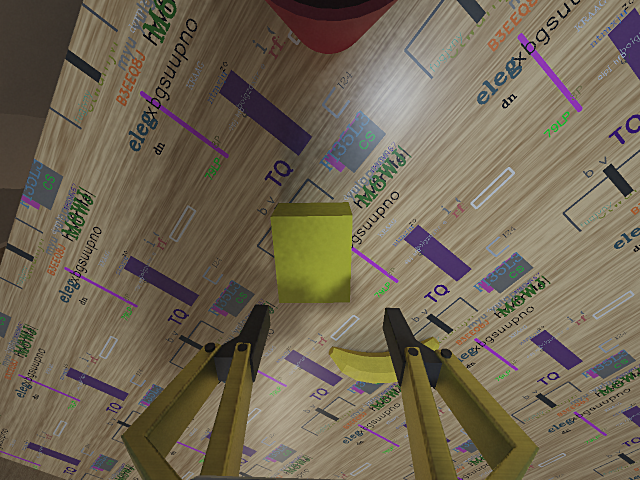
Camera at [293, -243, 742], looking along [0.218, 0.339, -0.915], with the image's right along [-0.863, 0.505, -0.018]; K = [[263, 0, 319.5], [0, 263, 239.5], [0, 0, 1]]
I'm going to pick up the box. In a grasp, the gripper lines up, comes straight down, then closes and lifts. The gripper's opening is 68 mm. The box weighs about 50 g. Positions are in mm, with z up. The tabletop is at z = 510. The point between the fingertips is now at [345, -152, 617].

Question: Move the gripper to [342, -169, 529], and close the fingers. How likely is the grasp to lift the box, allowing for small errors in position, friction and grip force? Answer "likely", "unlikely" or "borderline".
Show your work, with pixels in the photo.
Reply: Open fingertips: [280, 234] and [357, 235]
Their height above the table: 19 mm
Way in: a finger hits the box at [277, 251].
Answer: unlikely

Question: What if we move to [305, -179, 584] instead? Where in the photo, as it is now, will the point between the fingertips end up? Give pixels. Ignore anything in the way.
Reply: [359, 227]

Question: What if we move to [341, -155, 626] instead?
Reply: [329, 320]

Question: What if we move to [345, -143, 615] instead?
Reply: [333, 324]
